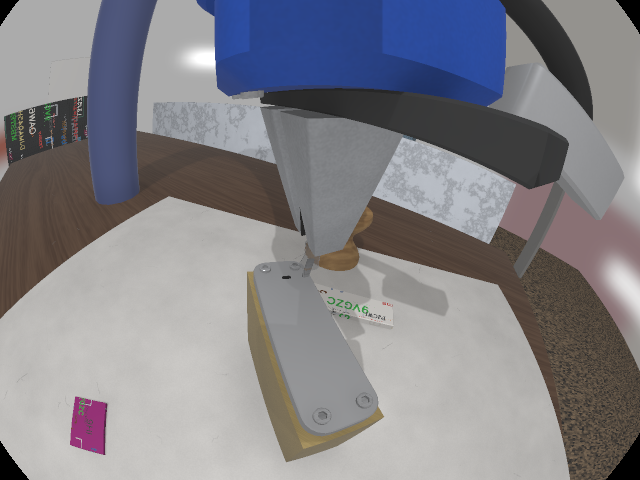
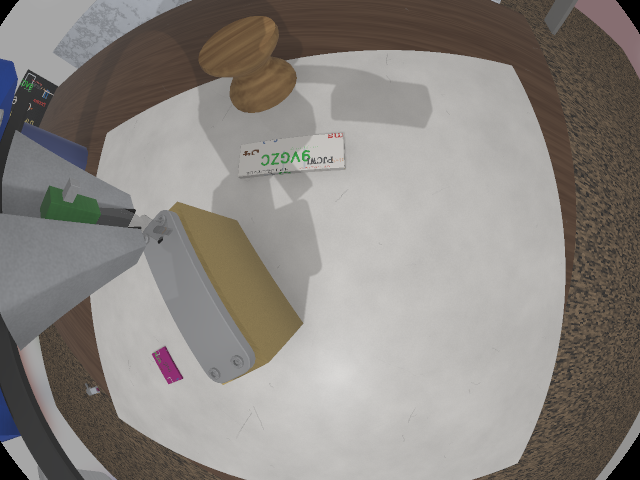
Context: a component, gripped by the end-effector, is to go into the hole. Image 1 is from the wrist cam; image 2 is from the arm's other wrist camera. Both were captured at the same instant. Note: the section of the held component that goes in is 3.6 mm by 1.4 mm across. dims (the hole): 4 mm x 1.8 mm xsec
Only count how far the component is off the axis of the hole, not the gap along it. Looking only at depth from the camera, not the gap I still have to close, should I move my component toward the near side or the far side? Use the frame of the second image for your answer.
Toward the far side.
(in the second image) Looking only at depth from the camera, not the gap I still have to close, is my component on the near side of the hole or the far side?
It's on the near side.
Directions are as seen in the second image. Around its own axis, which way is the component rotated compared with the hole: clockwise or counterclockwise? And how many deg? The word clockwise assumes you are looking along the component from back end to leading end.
Can't tell exactly from this view: somewhere between 12.0 degrees clockwise and 18.0 degrees counterclockwise. A closer look or another angle would help.
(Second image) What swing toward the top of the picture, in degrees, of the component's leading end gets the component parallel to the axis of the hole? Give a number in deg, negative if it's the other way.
1.0
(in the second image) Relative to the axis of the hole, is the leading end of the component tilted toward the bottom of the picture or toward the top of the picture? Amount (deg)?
down, 1.0 degrees
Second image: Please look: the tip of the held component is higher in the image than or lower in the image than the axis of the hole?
higher
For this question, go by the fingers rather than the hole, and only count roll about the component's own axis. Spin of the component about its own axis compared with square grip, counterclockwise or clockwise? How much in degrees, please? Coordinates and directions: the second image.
Can't tell exactly from this view: somewhere between 17.0 degrees clockwise and 13.0 degrees counterclockwise. I'd look again from closer, or from another side.
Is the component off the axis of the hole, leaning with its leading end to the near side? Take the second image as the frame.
no
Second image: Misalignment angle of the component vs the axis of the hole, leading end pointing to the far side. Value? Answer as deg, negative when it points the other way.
4.4
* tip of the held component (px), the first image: (305, 276)
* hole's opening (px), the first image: (286, 277)
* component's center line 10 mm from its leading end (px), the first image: (311, 258)
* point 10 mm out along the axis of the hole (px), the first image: (289, 259)
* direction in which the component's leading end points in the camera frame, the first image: [-0.27, 0.83, 0.48]
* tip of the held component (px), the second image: (170, 231)
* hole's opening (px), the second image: (160, 240)
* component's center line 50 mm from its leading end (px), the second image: (66, 210)
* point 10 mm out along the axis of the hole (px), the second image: (143, 238)
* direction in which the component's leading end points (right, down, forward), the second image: [0.09, 0.11, 0.99]
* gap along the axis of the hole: 1.2 mm
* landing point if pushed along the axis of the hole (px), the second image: (172, 232)
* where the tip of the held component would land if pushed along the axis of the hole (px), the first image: (305, 278)
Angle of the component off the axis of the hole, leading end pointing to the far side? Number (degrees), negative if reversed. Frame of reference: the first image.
0.2
